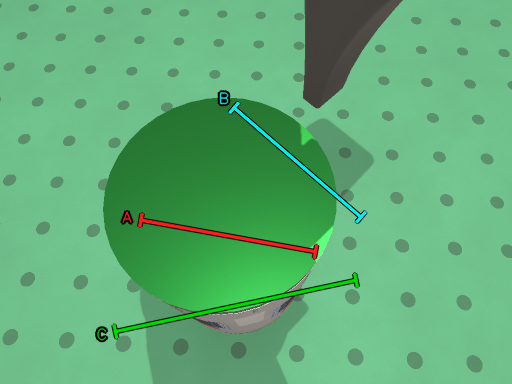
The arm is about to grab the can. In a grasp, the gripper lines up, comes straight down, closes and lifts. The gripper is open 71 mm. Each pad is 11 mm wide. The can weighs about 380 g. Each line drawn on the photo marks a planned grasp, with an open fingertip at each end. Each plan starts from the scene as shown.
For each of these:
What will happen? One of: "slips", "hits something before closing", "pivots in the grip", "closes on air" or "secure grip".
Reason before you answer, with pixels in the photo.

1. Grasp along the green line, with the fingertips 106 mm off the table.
Open fingertips: (115, 331) and (355, 280)
Way in: clear.
The fingers overlap it by 4 mm from their tips.
They meet a corner or a slope.
That's too steep for friction to hold.
Answer: slips

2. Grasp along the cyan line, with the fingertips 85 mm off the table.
Open fingertips: (234, 107) and (360, 217)
Way in: clear.
The fingers overlap it by 25 mm from their tips.
They meet a corner or a slope.
That's too steep for friction to hold.
Answer: slips
